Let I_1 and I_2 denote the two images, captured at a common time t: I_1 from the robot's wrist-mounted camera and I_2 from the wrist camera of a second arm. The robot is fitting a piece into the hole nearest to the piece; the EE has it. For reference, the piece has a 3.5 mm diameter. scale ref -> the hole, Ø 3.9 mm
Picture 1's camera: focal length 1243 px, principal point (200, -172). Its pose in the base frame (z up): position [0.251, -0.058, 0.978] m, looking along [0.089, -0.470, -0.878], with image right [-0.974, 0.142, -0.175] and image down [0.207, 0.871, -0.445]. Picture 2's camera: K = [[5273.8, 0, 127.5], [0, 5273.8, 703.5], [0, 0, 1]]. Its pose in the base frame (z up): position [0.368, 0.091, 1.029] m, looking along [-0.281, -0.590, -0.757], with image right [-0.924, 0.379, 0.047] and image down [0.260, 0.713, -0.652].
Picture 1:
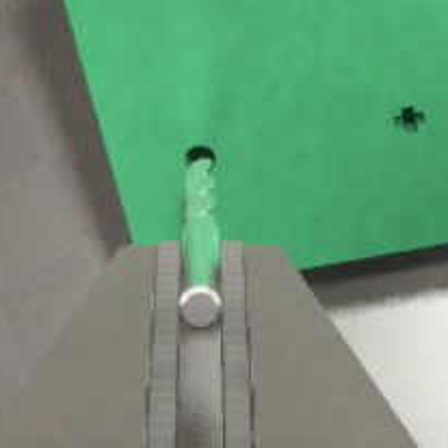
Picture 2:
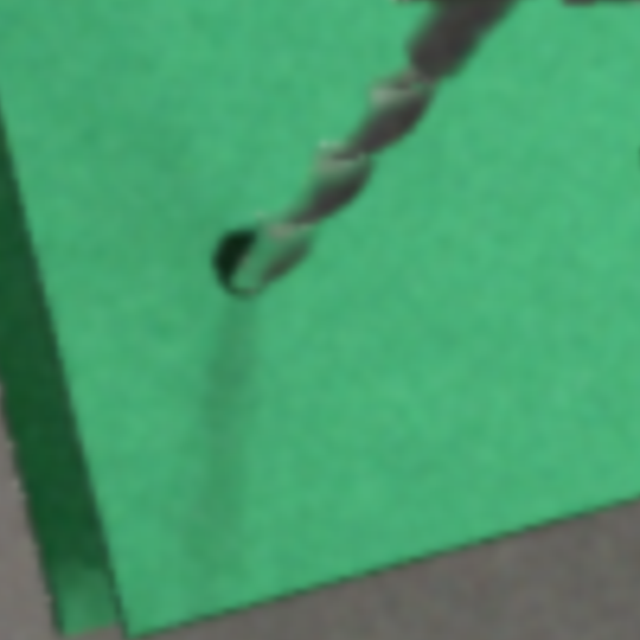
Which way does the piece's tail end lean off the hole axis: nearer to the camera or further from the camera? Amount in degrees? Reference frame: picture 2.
Further, 4 degrees
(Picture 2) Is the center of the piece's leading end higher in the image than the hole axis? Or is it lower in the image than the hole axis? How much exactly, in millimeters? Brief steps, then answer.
Leading end at (255, 269), hole at (245, 262)
Gap along the axis ≈ 1.6 mm
Pushed straight in, it lands at (245, 270)
Its miss has a component of 8.2 px toward the bottom of the picture
Scale that way ≈ 18.16 px/mm
Offset = 8.2 / 18.16 = 0.5 mm
So: Lower, 0.5 mm
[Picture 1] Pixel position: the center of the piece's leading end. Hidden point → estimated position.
(200, 169)
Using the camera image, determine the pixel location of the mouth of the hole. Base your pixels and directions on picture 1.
(200, 159)
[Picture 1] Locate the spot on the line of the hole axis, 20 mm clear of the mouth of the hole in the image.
(195, 259)
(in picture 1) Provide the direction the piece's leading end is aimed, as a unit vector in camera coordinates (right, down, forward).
[0.00, 0.05, 1.00]
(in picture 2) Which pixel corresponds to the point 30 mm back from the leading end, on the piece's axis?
(446, 37)
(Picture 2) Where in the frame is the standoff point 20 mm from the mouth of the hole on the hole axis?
(369, 245)
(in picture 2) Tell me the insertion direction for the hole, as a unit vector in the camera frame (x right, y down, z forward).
[-0.30, -0.04, 0.95]
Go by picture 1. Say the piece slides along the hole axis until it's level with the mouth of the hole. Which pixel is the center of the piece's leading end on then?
(200, 162)
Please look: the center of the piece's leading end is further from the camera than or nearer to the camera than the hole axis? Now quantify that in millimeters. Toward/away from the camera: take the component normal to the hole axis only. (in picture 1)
Further, 0.5 mm
